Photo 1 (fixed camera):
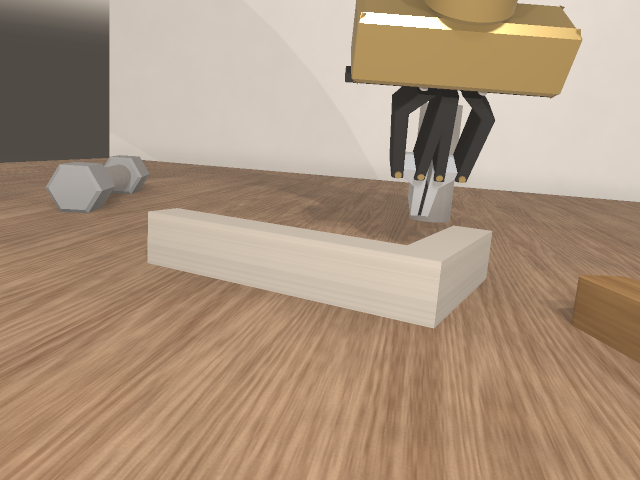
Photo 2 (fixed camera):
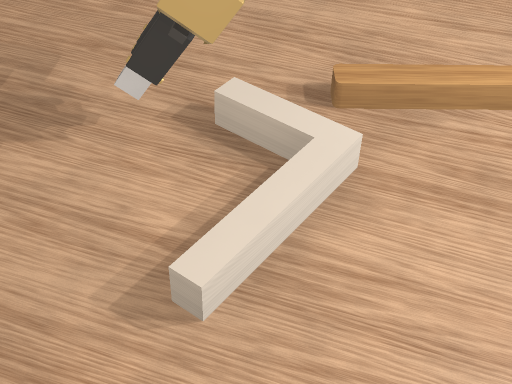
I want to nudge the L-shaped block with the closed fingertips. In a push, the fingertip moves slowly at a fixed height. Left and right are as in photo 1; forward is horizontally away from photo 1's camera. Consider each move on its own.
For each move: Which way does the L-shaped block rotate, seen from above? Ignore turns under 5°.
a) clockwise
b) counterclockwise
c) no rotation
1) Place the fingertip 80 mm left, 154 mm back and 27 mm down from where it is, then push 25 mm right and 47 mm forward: c
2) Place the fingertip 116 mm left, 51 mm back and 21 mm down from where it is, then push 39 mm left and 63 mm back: b
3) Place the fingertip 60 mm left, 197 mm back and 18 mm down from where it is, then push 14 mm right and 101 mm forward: b
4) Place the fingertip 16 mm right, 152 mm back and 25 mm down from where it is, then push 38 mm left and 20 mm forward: c
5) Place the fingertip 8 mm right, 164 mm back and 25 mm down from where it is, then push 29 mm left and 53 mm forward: b
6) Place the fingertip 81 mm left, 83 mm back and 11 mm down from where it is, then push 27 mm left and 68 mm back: b
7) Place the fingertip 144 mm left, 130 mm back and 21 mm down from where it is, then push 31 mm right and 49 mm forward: a
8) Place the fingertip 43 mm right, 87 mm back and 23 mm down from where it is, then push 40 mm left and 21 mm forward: b
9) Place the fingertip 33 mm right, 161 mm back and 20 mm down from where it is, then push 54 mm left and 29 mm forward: c
